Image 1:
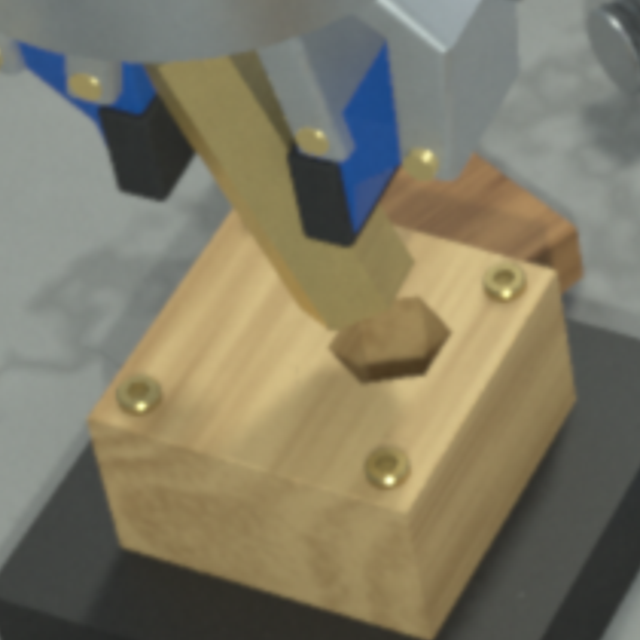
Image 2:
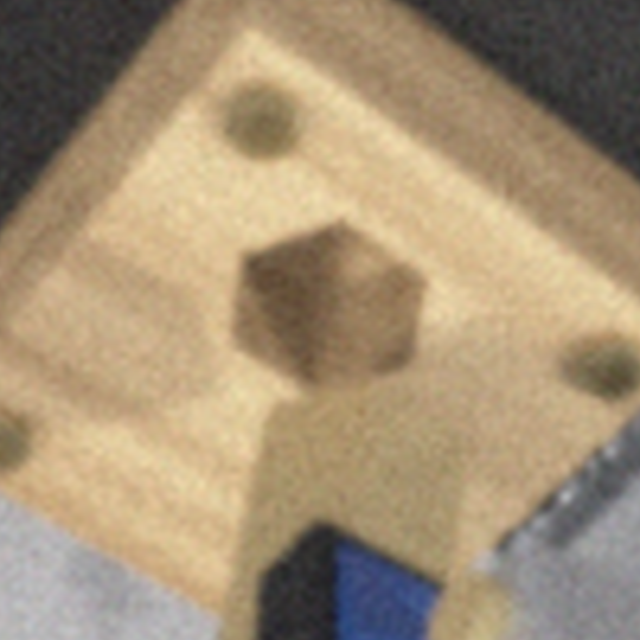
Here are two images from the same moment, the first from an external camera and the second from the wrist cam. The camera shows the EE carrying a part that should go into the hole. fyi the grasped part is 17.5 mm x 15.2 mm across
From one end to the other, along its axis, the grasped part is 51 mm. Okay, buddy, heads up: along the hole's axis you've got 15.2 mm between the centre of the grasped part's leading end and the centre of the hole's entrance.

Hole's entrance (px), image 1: (390, 339)
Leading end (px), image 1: (357, 285)
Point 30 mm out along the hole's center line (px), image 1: (361, 193)
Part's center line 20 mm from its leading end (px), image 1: (292, 184)
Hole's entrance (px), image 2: (327, 311)
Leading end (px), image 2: (363, 453)
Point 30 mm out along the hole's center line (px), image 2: (329, 549)
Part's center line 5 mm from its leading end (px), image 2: (354, 507)
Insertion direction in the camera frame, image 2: [0.01, -0.58, 0.81]
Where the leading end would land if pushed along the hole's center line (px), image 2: (359, 343)
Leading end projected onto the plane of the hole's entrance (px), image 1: (372, 358)
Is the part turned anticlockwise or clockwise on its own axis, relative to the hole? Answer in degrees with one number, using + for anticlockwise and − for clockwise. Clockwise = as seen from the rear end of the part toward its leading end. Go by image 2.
2
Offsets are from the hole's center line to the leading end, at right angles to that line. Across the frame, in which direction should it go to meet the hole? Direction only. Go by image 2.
left
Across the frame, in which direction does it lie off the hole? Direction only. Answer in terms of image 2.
right
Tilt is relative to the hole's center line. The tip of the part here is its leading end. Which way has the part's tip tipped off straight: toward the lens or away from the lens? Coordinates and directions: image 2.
Toward the lens, by 17°.
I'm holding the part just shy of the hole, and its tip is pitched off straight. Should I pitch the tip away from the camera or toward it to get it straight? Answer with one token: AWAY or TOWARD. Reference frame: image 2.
AWAY
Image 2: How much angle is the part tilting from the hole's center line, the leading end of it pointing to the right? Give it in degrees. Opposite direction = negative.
9
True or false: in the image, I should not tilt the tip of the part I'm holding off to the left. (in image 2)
False
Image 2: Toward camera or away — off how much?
3 mm away from the camera.
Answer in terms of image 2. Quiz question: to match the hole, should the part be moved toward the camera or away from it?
Toward it
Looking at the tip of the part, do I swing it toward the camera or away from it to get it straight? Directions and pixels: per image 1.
Away
